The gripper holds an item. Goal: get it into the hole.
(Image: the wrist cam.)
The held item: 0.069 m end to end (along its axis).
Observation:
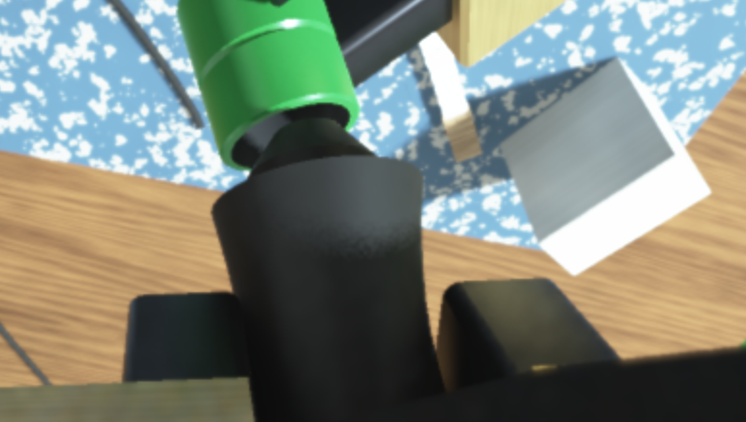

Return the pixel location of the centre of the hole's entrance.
(290, 137)
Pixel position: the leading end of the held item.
(305, 133)
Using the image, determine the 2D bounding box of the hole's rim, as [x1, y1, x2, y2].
[230, 102, 350, 168]
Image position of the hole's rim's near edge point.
(281, 112)
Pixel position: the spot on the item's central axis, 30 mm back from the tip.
(337, 362)
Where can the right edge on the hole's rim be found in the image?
(350, 114)
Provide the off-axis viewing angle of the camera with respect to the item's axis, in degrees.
66°
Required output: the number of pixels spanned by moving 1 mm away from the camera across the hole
3.0
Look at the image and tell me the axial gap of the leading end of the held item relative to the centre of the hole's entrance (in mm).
3.4 mm
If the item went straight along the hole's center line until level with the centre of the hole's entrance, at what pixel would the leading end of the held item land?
(298, 109)
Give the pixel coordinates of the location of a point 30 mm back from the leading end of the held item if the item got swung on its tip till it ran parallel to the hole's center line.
(378, 353)
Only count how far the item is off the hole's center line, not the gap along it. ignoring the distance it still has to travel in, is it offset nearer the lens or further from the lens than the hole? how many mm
nearer the lens, 7.3 mm
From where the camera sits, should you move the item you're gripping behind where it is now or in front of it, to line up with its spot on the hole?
Behind
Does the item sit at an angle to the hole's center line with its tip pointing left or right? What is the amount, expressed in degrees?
Right, 10°
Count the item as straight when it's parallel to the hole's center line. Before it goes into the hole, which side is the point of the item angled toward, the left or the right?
It's angled toward the right.
